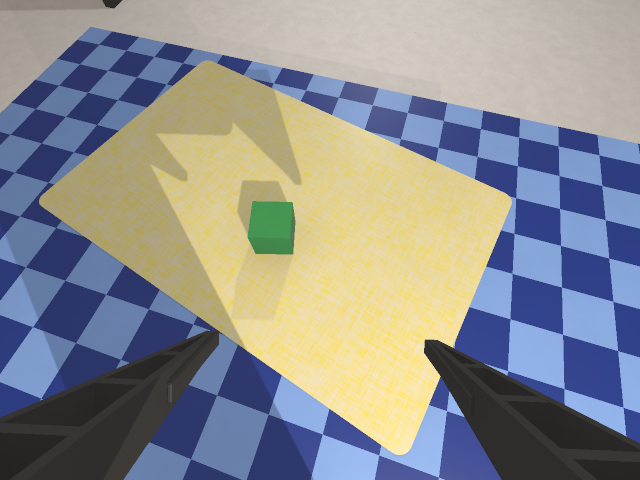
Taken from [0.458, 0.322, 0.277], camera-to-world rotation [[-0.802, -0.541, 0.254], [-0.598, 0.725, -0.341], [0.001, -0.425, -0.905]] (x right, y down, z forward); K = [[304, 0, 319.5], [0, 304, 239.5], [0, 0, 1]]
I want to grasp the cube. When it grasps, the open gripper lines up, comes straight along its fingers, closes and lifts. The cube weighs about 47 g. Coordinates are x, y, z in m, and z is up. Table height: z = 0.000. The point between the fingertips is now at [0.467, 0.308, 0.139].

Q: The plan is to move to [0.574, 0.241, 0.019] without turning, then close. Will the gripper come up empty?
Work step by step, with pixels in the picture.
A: Open fingertips: [226, 226] and [319, 229]
Their height above the table: 0.019 m
Way in: clear.
The fingers overlap it by 0.023 m from their tips.
Width at the pads: 0.036 m
Once gripped, the pads press on it head-on.
Weight: about 47 g
Center of mass: [273, 228]
The pads can hold that.
Answer: No.
